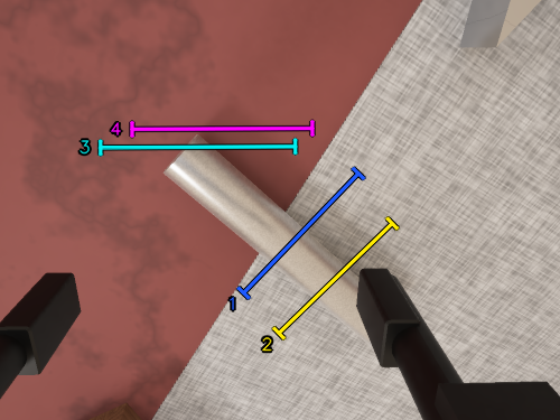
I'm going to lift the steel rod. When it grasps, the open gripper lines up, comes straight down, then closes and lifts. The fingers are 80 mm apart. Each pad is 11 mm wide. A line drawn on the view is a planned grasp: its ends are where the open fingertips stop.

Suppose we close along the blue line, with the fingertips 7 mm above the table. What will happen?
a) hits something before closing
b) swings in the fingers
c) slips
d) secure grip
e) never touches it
d
